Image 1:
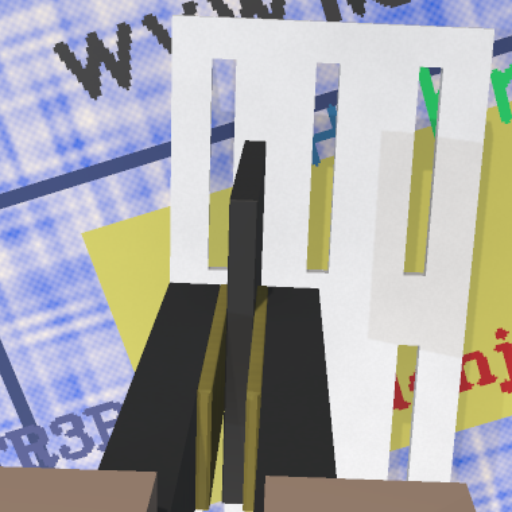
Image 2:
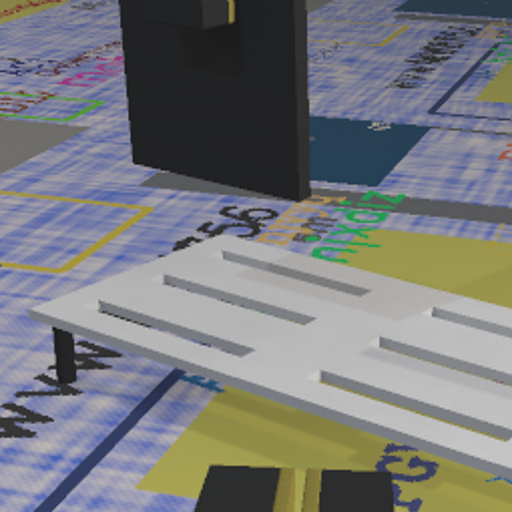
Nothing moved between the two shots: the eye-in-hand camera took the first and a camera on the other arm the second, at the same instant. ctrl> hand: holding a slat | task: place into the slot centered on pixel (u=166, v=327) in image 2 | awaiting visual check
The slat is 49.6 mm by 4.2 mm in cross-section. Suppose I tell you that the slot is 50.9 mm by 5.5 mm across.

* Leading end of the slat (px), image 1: [251, 261]
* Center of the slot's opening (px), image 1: [221, 167]
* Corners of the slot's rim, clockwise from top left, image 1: [212, 58], [236, 59], [230, 270], [207, 269]
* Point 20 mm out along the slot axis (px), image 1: [218, 186]
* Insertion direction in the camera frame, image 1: [-0.05, -0.27, 0.96]
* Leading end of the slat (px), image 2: [218, 180]
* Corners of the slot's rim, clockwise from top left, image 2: [82, 306], [98, 300], [256, 349], [241, 357]
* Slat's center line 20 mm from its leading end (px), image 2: [213, 93]
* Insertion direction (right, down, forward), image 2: [-0.02, 0.90, 0.43]
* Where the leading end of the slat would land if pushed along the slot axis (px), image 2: [222, 328]
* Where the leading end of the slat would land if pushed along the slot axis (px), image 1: [251, 215]

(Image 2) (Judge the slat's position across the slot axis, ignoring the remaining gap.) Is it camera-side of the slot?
Yes.

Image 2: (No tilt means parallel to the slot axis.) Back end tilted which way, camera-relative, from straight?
Toward the camera.

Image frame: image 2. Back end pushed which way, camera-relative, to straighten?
Away from the camera.

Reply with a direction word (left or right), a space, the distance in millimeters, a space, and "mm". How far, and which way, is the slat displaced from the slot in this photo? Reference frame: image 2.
right 13.4 mm
